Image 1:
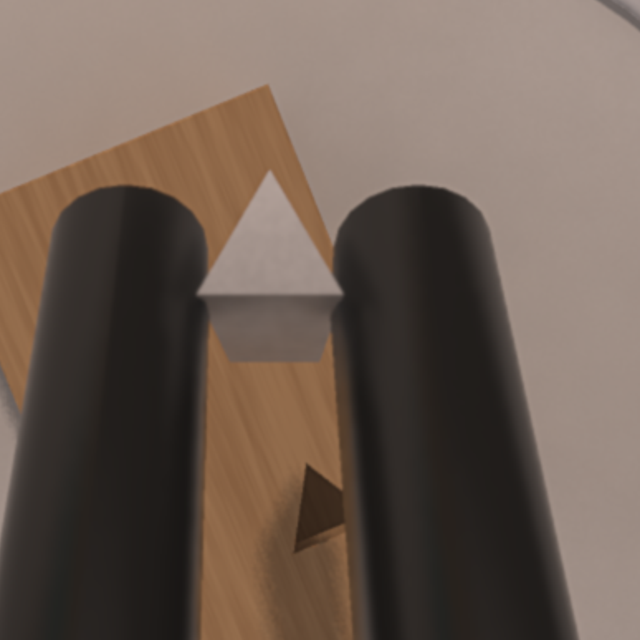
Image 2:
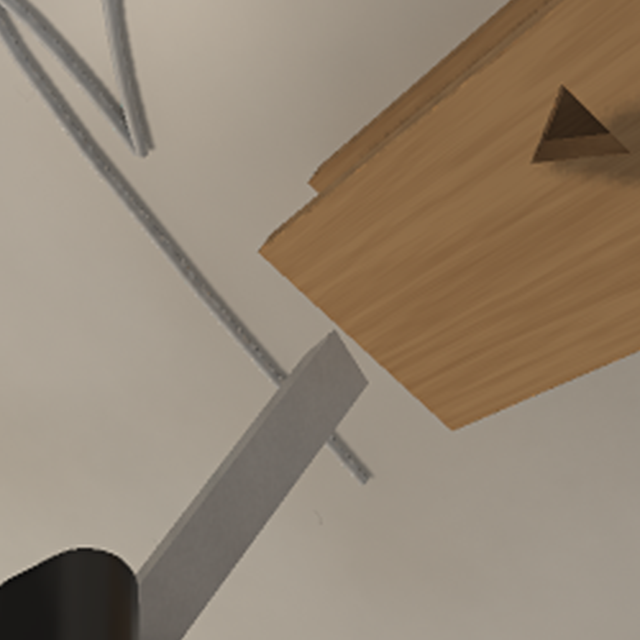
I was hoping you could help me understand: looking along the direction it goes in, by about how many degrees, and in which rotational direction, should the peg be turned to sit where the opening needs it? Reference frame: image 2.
22° counterclockwise

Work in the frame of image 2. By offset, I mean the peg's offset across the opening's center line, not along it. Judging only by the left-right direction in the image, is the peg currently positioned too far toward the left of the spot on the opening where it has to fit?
Yes

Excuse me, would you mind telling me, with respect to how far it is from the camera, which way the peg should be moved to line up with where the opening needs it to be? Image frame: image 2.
Nearer the camera

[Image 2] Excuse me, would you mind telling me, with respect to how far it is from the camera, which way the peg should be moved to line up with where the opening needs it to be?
Nearer the camera

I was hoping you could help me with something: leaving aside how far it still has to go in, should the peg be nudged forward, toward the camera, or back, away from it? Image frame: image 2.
forward

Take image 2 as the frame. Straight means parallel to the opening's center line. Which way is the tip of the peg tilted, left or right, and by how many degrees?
Right, 5 degrees

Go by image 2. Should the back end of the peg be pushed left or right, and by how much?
Right, 5°

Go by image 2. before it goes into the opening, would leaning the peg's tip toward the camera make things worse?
yes
